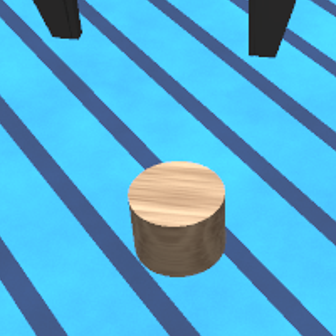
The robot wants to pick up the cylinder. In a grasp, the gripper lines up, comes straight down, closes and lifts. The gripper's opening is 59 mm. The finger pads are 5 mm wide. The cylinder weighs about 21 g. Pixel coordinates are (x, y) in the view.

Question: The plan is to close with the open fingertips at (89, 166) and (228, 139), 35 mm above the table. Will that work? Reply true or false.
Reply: false
